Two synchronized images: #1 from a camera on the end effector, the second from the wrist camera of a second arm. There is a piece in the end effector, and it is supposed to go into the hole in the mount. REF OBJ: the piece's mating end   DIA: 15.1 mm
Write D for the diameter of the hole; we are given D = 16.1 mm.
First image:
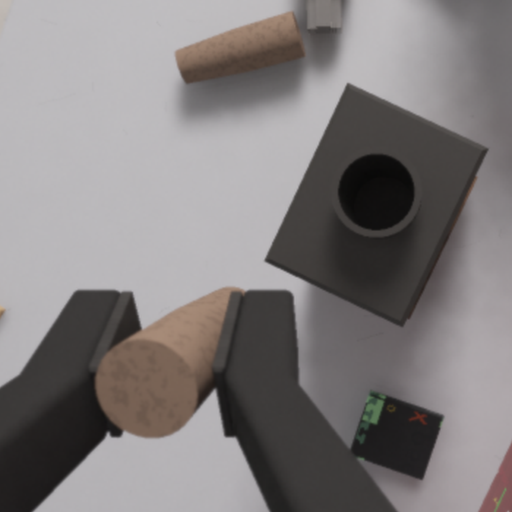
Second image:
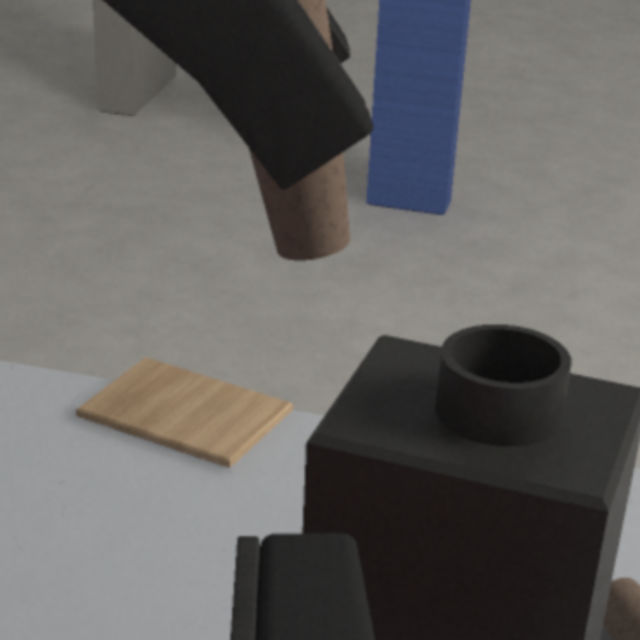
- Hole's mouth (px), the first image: (376, 192)
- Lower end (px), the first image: (232, 314)
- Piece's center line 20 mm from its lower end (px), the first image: (199, 343)
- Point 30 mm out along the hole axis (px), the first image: (367, 175)
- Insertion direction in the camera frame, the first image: [0.05, -0.03, 1.00]
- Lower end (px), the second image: (313, 245)
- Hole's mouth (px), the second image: (506, 355)
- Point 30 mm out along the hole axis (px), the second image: (532, 157)
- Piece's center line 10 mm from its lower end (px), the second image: (303, 185)
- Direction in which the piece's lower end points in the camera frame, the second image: [0.16, 0.83, 0.53]
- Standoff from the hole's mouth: 3.6 mm
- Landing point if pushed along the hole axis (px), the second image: (312, 266)
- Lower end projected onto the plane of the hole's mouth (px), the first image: (236, 313)
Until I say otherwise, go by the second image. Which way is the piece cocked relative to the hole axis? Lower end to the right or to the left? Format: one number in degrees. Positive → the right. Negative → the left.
12
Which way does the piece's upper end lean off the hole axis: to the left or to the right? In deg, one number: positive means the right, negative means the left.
-12
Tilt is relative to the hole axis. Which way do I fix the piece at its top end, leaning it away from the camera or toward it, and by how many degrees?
Toward the camera, 2°
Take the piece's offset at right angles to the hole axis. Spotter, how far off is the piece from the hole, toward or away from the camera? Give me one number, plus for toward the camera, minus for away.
-24.4 mm
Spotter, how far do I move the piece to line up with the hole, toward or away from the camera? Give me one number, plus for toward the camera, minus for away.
+24.4 mm
